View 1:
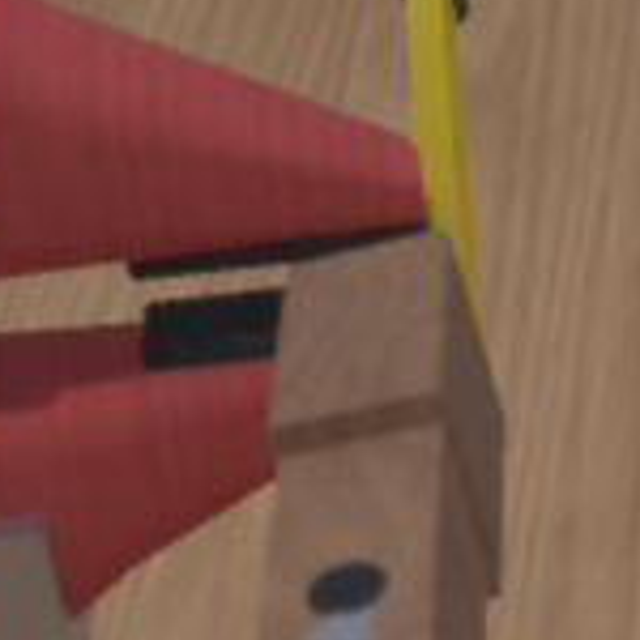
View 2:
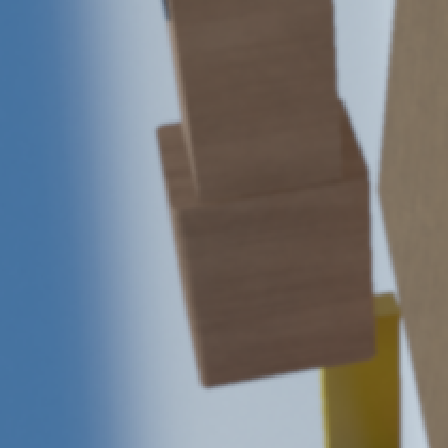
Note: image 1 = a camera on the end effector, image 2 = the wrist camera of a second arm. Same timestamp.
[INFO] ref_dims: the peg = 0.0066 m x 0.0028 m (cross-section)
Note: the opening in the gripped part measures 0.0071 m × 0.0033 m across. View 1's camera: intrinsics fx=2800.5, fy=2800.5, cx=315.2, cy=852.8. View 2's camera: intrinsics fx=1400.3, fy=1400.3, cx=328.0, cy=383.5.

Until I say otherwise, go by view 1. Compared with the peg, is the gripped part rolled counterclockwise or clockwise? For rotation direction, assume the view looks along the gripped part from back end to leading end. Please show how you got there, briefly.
Across its leading end, its midline runs from [318, 364] to [479, 327]
Matched to the peg, that would run from [317, 362] to [479, 329]
So it's rolled about 2° counterclockwise
Answer: Counterclockwise
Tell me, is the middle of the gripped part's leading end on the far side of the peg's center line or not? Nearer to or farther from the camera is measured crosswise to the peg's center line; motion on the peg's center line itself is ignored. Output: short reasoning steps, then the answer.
View 1: leading end at [398, 346], peg at [461, 426]
View 2: leading end at [278, 333], peg at [357, 307]
Let g be the gap along the axis, d the offset away from view 1's camera, and s the offset to the right in view 1
s ≈ -3.5 mm
In view 1 it looks -4.9 mm out along the axis: 0.53 g + 0.85 d + 0.02 s = -4.9
In view 2 it looks -1.7 mm out along the axis: 0.77 g - 0.02 d + 0.64 s = -1.7
Solving: g = 0.5 mm, d = -6.0 mm
Answer: No
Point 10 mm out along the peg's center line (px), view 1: [468, 520]
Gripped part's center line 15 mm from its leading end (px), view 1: [387, 488]
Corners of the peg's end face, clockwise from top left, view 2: [313, 302], [394, 290], [401, 312], [319, 324]
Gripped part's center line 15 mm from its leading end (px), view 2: [263, 180]
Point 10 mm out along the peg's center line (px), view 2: [353, 205]
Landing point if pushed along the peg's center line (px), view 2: [279, 338]
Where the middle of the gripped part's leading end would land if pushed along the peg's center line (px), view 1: [397, 341]
